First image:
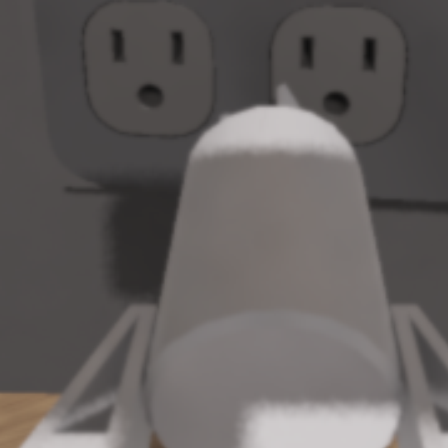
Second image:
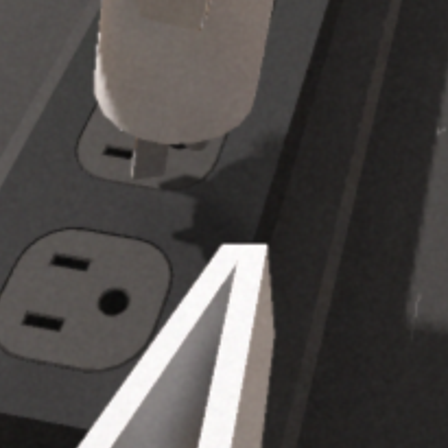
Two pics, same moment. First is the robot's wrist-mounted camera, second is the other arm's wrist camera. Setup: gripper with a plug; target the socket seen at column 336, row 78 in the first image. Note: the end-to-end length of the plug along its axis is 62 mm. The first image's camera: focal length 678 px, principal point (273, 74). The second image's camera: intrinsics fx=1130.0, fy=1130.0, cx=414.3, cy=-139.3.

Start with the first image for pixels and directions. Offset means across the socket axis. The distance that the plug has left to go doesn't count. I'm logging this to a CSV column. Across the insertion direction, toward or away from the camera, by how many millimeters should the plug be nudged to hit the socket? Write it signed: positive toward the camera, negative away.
8
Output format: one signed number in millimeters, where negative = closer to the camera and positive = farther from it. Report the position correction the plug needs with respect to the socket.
-8
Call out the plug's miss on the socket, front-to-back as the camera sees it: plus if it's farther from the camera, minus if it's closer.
+8 mm
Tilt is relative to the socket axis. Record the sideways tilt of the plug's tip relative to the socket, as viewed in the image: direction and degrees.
Left, 6°
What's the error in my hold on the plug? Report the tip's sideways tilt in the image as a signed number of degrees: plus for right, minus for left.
-6°
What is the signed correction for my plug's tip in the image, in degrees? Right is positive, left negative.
6°
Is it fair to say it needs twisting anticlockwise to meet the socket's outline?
No
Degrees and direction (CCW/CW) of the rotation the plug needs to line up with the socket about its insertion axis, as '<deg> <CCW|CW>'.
30 CW
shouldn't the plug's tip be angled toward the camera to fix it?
no
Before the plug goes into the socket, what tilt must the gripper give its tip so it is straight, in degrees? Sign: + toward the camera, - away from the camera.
-7°
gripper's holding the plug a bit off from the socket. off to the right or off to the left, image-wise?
to the left
